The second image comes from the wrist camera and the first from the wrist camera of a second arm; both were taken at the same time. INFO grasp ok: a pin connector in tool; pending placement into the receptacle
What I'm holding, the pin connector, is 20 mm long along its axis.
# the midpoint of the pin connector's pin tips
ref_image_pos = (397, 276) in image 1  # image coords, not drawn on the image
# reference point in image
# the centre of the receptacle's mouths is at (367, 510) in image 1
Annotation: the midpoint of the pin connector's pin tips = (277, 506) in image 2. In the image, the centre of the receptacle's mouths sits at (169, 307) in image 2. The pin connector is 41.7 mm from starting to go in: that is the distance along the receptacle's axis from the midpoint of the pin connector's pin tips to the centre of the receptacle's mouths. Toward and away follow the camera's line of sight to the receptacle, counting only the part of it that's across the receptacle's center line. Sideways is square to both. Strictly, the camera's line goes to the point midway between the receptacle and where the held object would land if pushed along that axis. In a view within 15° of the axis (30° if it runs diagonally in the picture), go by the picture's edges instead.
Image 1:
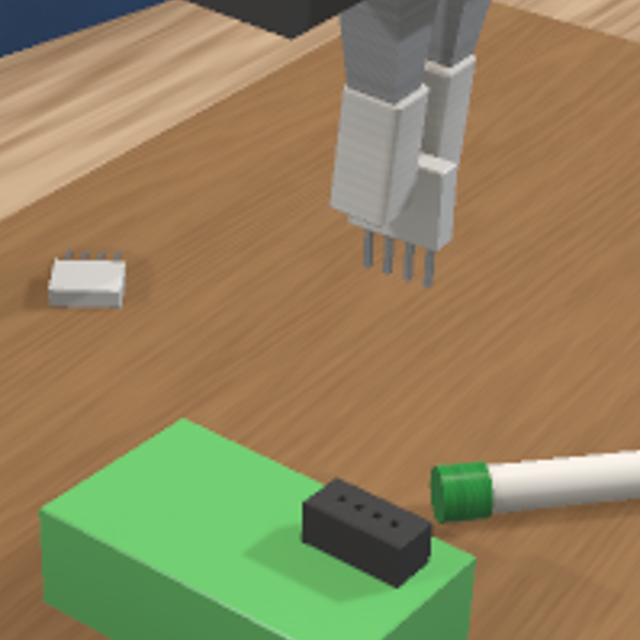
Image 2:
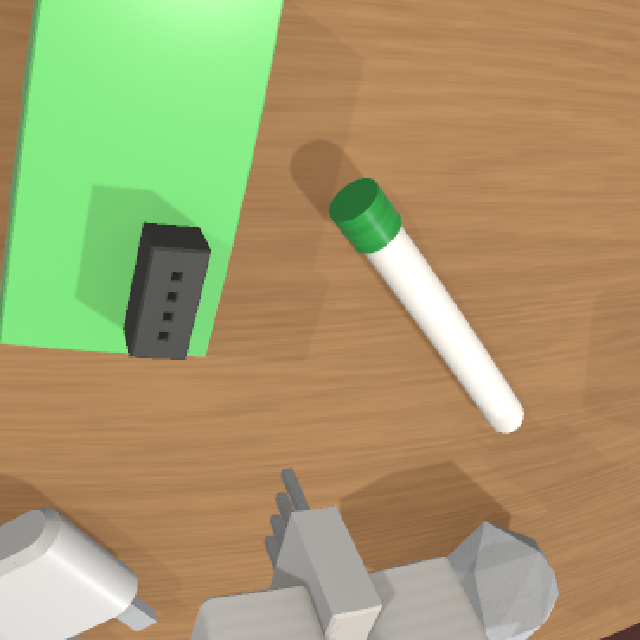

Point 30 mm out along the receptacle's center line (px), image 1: (377, 353)
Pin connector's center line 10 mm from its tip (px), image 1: (401, 217)
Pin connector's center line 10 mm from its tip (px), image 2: (304, 576)
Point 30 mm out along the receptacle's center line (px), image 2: (214, 438)
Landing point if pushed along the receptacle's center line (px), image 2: (198, 308)
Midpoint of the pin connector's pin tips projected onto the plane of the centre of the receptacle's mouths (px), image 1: (383, 497)

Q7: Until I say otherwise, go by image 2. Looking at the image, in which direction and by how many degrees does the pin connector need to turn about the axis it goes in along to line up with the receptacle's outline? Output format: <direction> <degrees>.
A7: clockwise 6

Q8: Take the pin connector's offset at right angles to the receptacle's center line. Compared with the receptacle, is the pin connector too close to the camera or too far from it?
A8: Too far

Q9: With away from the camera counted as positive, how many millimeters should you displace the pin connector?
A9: -2.0 mm
